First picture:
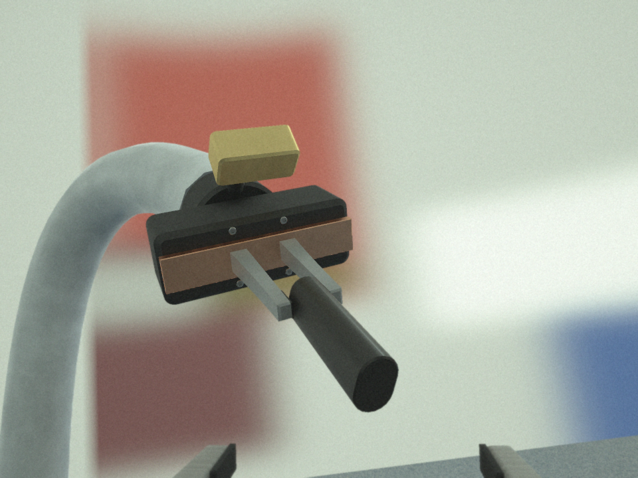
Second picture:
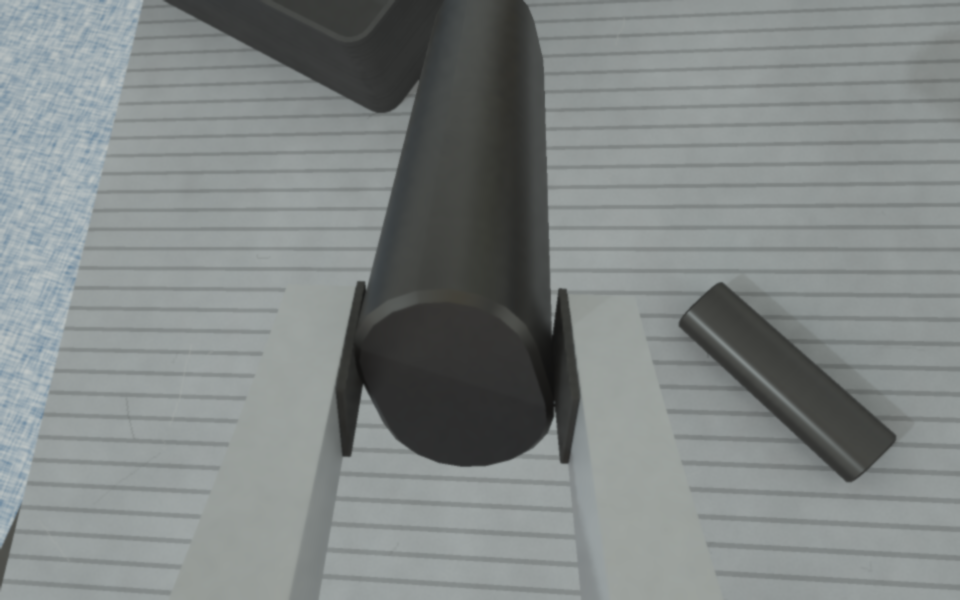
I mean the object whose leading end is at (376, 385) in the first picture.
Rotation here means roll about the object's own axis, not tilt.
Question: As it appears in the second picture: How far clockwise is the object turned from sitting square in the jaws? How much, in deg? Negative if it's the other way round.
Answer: -17.9
